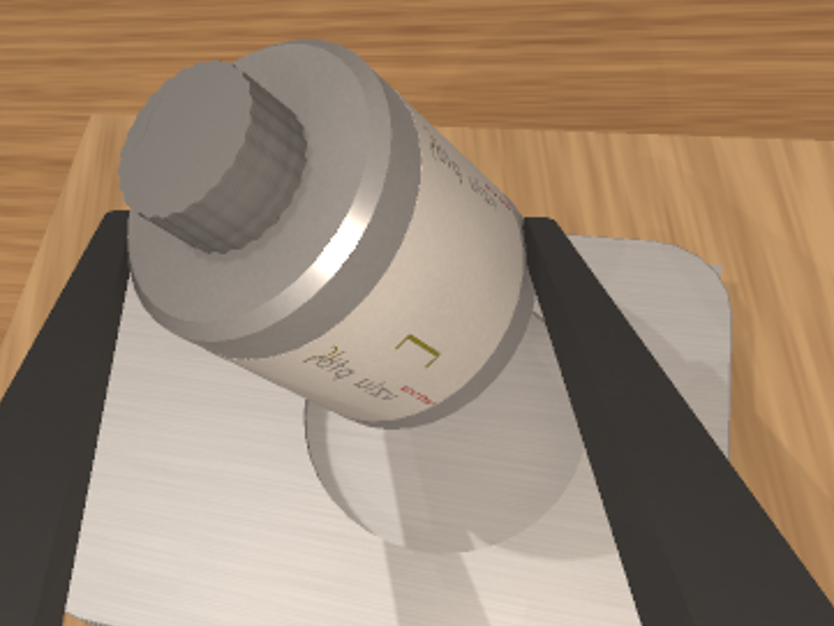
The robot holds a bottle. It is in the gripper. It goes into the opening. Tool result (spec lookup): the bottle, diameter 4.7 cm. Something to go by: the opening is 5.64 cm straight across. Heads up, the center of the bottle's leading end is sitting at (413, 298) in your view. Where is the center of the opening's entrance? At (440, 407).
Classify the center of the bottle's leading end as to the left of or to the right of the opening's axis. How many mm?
2.3 mm right
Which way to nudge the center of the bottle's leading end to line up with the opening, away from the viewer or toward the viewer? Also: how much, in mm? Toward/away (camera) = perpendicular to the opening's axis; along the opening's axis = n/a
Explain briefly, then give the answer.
Bottom at (413, 298), opening at (440, 407)
Gap along the axis ≈ 37.4 mm
Pushed straight in, it lands at (441, 378)
Its miss has a component of 27.7 px away from the viewer
Scale that way ≈ 4.72 px/mm
Offset = 27.7 / 4.72 = 5.9 mm
=> 5.9 mm toward
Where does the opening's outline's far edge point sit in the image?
(397, 290)
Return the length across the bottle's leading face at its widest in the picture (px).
249
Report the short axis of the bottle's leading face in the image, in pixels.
201
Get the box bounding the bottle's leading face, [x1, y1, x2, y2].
[312, 186, 530, 419]
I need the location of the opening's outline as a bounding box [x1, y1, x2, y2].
[304, 282, 587, 552]
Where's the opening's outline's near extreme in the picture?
(489, 546)
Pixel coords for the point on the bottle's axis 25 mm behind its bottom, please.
(332, 241)
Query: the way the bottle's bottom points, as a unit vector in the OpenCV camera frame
[0.61, 0.42, 0.68]
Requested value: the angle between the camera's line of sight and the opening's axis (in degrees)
21
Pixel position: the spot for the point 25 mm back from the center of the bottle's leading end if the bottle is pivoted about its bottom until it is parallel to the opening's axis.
(388, 226)
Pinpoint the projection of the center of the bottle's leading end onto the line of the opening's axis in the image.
(411, 331)
